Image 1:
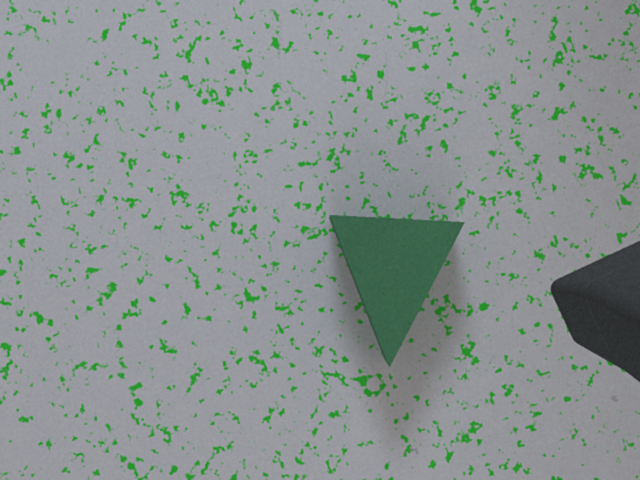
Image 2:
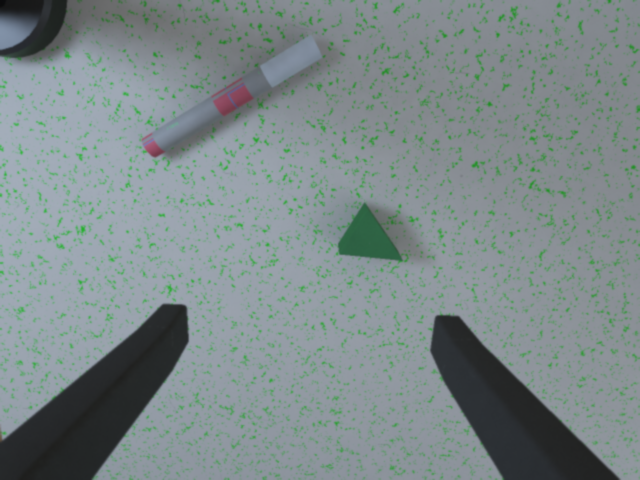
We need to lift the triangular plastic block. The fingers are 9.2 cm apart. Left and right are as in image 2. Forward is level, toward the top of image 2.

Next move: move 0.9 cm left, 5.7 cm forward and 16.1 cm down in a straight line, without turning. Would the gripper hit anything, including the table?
No.
